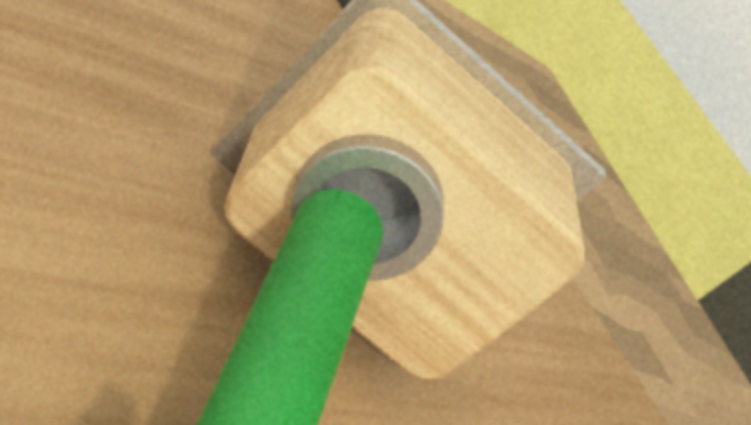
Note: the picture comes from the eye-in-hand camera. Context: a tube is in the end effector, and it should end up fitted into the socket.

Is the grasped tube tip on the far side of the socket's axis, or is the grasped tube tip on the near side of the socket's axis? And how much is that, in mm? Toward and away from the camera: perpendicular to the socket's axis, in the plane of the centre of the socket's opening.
2.0 mm to the far side
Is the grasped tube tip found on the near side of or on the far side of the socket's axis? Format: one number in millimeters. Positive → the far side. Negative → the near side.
2.0
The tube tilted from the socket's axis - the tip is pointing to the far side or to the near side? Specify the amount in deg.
5 degrees to the near side
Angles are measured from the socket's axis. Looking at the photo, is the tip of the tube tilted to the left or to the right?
To the right.
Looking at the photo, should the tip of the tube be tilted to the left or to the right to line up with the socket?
To the left.
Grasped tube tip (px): (338, 227)
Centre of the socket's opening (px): (365, 216)
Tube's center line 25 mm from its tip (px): (306, 306)
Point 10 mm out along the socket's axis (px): (360, 243)
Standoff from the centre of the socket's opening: 2.3 mm
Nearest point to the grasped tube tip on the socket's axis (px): (364, 222)
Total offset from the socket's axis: 4.8 mm
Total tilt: 8 degrees
